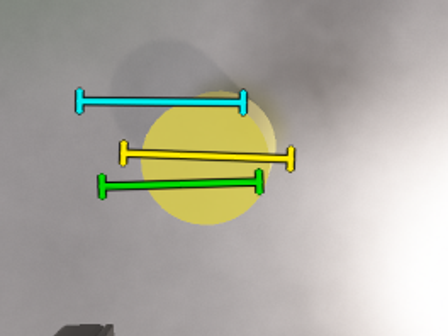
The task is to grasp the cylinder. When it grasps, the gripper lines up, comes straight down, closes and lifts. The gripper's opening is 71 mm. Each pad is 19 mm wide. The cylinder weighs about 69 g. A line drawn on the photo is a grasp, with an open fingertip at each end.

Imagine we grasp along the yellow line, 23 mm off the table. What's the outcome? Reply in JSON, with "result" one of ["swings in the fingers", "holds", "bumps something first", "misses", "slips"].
{"result": "holds"}
